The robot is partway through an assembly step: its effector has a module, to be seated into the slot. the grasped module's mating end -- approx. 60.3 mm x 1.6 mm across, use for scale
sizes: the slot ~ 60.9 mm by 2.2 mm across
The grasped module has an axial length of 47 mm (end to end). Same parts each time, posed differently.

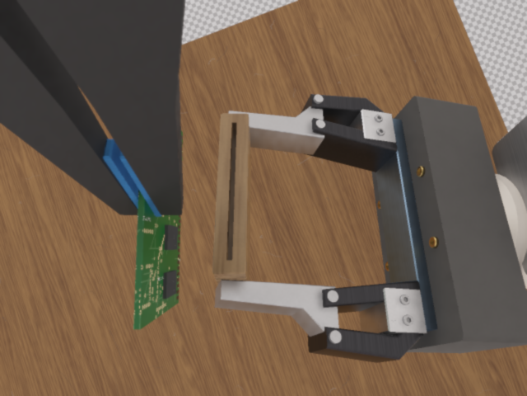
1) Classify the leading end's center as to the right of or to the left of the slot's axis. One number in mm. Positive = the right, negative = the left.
-22.2
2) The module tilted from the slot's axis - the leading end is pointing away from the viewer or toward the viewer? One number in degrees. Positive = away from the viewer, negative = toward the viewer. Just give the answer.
18
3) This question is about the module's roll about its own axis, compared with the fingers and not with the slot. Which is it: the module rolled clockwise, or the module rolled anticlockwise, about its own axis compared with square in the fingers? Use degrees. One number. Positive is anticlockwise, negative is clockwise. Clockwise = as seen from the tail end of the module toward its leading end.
0
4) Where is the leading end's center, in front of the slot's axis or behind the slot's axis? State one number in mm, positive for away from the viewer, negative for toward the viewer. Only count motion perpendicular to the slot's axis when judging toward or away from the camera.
-11.4

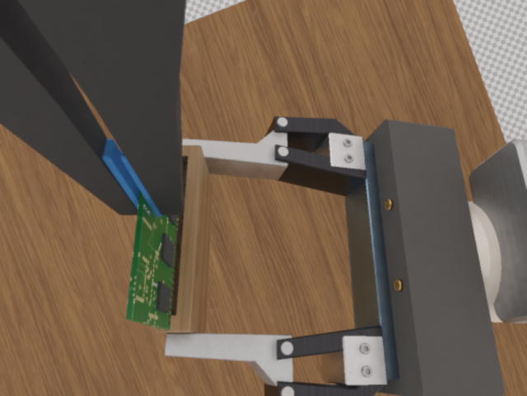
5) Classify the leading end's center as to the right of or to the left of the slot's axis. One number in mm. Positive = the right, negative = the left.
-0.2
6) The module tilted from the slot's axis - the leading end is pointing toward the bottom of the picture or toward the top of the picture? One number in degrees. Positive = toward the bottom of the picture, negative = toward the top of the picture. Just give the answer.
-1
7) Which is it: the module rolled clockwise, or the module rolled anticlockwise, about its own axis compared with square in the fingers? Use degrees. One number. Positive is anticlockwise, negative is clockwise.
0
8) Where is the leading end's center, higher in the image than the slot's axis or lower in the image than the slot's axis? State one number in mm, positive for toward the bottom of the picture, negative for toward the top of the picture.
5.3
